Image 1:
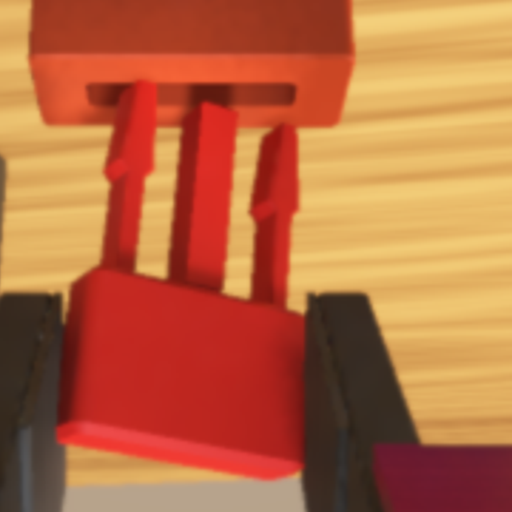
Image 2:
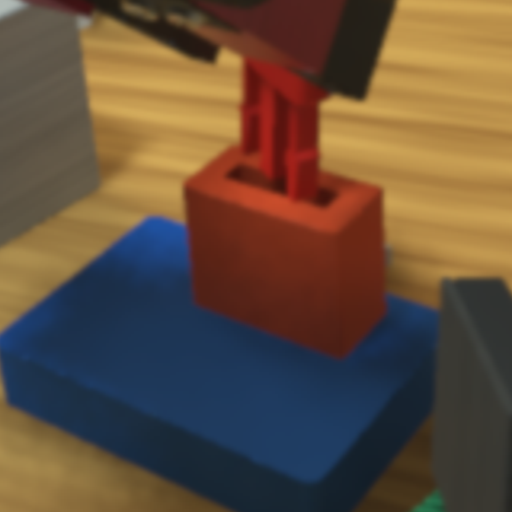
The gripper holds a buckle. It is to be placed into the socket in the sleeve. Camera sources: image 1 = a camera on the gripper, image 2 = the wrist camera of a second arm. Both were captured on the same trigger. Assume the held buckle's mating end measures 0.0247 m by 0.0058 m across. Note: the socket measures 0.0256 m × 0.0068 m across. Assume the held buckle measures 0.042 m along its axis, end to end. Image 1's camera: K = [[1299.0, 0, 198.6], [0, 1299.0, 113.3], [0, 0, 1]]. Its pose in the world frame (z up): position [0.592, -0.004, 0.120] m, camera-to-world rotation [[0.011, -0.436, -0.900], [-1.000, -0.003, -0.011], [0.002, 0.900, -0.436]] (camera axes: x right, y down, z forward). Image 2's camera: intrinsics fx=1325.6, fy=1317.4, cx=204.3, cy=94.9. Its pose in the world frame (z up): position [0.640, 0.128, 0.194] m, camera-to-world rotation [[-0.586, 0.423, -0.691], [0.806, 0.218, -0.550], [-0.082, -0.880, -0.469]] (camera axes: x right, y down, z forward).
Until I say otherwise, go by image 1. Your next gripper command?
Swing the buckle's rear end 4.9 deg right, pivoting on its leading end. Turn it 26.6 deg counterclockwise, as seen from its rear end. Move the buckle 2 mm left and 3 mm to the near side. Then slide it straight in.

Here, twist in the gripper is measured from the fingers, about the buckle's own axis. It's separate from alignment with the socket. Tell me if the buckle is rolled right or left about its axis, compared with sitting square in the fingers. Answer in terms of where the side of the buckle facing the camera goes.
right
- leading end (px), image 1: (210, 111)
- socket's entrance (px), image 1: (191, 94)
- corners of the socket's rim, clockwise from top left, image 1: (84, 81), (298, 82), (293, 107), (88, 106)
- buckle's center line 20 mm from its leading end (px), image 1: (196, 264)
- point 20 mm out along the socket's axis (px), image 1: (191, 249)
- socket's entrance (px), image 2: (281, 185)
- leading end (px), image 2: (277, 172)
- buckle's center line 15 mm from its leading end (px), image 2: (279, 111)
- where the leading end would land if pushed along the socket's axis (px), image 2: (278, 176)
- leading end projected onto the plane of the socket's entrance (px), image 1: (210, 103)

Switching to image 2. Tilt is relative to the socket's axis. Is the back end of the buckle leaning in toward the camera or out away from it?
toward
